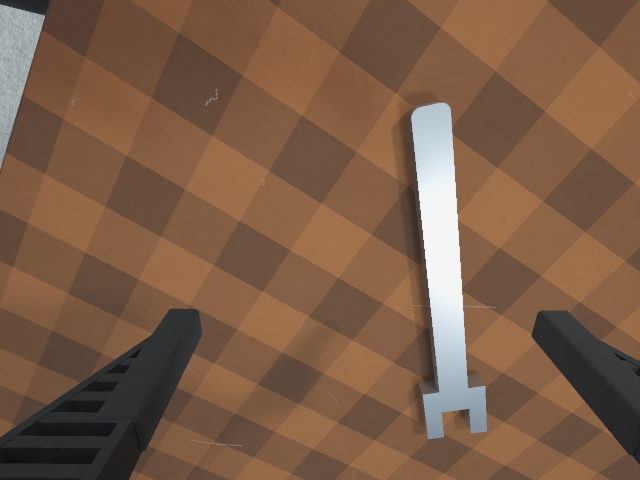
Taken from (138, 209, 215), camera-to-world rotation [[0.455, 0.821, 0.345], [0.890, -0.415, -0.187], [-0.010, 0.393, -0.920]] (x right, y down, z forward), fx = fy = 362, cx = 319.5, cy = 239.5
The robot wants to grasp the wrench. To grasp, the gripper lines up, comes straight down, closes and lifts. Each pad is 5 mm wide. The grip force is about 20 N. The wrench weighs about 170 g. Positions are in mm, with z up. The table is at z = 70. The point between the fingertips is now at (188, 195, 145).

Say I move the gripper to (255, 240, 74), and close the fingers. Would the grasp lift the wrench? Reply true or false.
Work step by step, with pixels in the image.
Open fingertips: (417, 300) and (587, 301)
Their height above the table: 4 mm
Way in: clear.
The fingers overlap it by 5 mm from their tips.
Width at the pads: 14 mm
Once gripped, the pads press on it head-on.
Weight: about 170 g
Center of mass: (444, 312), 6 mm horizontally from the middle of where it's gripped
The pads can hold that.
Answer: true

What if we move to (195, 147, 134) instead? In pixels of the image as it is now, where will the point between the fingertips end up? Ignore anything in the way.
(222, 379)

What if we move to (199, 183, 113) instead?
(339, 303)
